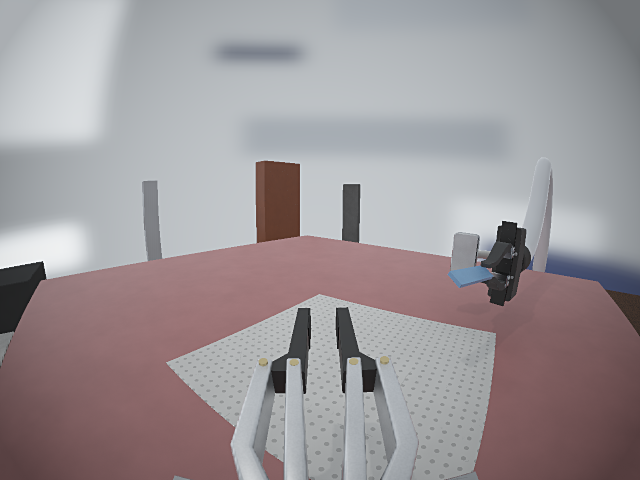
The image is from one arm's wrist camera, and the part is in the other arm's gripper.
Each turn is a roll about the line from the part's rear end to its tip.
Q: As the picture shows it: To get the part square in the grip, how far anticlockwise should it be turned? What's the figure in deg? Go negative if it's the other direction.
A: 30
